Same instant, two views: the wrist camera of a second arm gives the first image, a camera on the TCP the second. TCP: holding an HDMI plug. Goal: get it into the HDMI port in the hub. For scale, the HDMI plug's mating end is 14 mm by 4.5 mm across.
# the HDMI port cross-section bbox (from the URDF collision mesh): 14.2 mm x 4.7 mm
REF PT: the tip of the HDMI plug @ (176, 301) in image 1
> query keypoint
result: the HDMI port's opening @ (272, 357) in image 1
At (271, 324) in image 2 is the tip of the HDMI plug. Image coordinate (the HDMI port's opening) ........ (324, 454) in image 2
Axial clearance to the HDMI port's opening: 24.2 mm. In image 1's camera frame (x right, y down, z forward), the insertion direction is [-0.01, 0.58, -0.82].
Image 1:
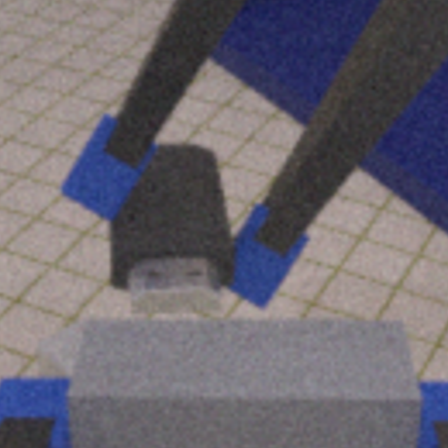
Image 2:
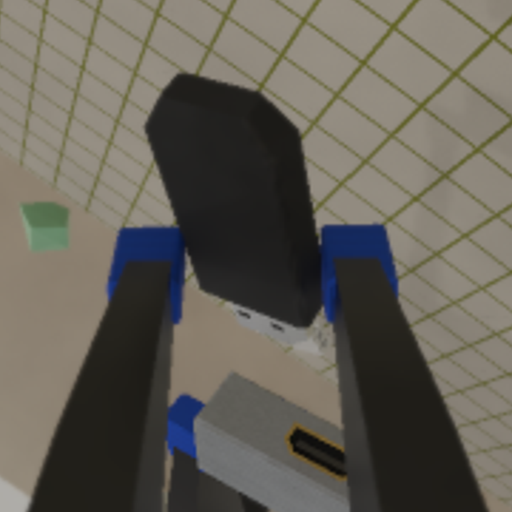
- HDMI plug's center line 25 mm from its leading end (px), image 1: (167, 220)
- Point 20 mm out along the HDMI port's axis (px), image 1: (270, 289)
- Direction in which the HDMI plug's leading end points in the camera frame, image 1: [0.11, 0.66, -0.74]
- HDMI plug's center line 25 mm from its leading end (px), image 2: (245, 227)
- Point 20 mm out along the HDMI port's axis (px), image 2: (331, 396)
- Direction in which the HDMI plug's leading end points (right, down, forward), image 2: [0.13, 0.56, 0.81]
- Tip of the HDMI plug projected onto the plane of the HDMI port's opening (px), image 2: (269, 401)
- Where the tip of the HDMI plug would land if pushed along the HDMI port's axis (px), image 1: (167, 385)

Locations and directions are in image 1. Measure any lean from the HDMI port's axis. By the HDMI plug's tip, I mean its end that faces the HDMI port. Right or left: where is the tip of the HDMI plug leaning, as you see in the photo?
right

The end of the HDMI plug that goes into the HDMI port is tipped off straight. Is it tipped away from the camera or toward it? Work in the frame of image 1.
away

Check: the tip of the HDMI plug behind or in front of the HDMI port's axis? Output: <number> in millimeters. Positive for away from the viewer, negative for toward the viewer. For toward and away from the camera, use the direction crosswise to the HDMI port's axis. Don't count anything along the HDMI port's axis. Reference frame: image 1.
5.0

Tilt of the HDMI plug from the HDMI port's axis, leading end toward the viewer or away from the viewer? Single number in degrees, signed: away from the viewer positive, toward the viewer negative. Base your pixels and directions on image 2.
2.6

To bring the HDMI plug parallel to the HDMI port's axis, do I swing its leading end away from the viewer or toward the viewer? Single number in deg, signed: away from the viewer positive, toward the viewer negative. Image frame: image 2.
-2.6

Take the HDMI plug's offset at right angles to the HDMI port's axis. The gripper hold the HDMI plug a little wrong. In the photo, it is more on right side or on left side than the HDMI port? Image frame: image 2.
Left side

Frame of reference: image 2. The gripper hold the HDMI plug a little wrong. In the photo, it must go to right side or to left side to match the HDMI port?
Right side
